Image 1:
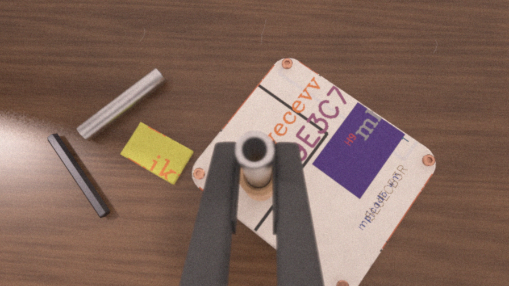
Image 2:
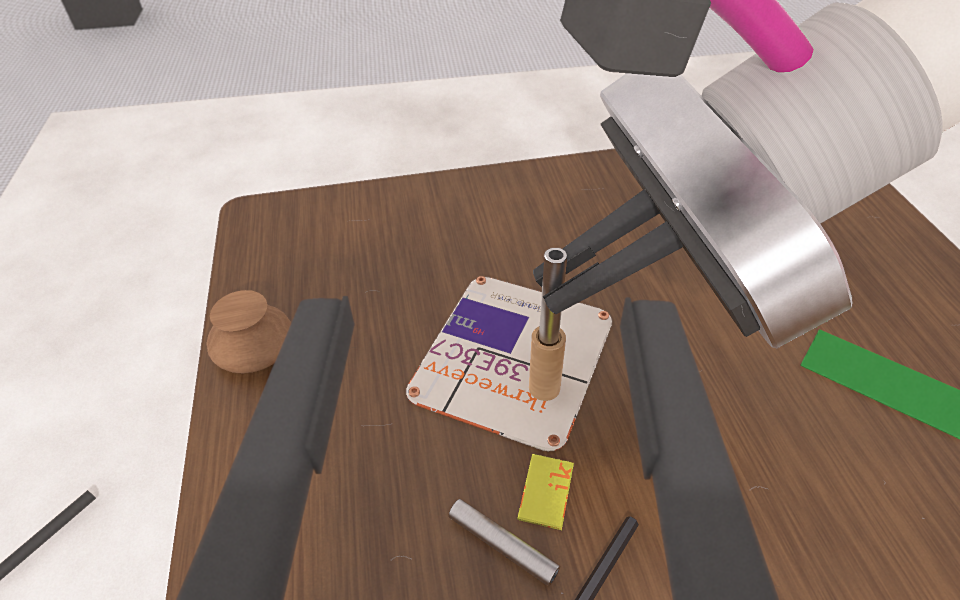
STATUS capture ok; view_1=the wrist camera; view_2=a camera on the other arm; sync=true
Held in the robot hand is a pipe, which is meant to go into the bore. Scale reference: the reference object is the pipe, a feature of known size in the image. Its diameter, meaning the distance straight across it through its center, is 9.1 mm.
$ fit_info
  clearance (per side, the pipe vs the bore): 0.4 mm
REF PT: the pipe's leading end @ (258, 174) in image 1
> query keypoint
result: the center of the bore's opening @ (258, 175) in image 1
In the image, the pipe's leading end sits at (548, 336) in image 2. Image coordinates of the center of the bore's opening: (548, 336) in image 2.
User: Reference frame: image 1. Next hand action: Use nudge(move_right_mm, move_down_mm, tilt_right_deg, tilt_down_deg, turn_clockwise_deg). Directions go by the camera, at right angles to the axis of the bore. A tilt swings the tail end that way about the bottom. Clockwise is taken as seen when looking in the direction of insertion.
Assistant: nudge(0.1, 0.0, 0, 0, 0)
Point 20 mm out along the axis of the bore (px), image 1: (257, 167)
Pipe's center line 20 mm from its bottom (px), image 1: (257, 167)
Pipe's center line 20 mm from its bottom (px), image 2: (551, 305)
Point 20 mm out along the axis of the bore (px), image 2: (551, 306)
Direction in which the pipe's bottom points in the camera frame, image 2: [0.02, 0.69, 0.72]
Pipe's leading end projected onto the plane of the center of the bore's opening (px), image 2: (548, 336)
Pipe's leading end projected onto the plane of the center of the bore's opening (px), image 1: (258, 174)
